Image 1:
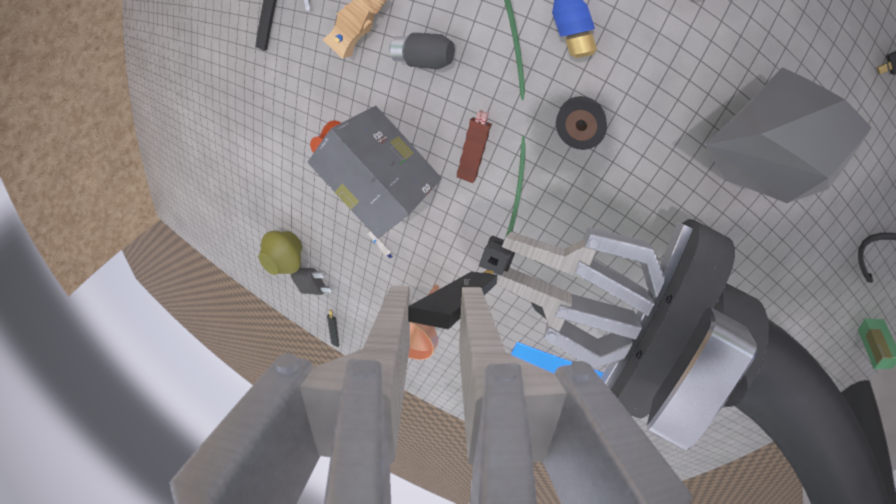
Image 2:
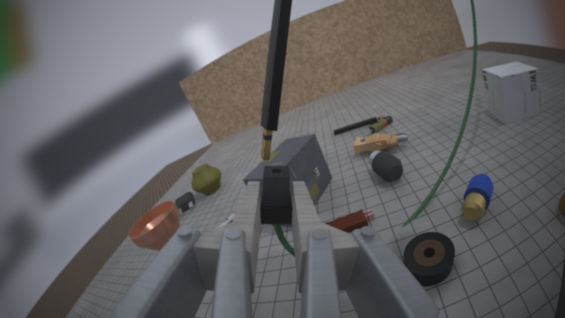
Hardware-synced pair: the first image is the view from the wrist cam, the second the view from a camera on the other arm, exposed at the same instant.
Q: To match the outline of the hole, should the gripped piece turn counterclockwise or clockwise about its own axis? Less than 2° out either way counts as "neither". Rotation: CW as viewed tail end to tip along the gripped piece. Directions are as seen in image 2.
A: clockwise
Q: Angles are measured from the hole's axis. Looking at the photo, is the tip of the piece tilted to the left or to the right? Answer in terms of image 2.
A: To the left.
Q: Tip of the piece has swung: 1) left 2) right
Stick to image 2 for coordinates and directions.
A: 1
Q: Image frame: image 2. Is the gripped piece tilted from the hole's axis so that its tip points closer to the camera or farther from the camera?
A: closer
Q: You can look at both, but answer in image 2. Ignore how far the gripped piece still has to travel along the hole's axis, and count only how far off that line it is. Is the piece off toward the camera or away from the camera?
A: toward the camera
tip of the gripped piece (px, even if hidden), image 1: [489, 273]
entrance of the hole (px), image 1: [493, 261]
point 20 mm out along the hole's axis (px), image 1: [485, 270]
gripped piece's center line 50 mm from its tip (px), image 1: [462, 292]
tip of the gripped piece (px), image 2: [265, 158]
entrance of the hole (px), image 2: [276, 170]
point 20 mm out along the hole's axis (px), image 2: [276, 127]
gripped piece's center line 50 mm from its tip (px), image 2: [277, 43]
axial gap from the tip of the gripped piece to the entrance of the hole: 6.0 mm
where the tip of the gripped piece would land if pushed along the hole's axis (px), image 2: [265, 171]
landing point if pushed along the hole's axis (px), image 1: [492, 270]
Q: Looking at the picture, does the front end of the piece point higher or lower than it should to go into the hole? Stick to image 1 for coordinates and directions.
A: lower
